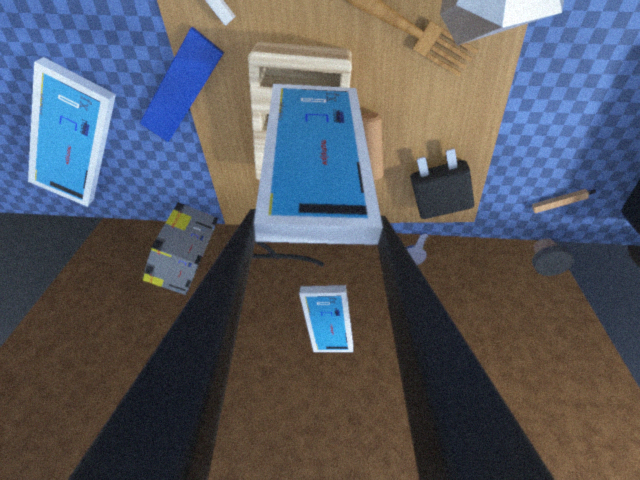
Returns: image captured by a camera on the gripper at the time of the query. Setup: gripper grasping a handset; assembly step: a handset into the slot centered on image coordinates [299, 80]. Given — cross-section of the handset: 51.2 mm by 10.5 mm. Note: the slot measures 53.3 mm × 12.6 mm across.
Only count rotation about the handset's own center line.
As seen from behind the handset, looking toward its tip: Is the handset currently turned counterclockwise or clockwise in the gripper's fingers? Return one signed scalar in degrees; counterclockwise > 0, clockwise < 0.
-0.1
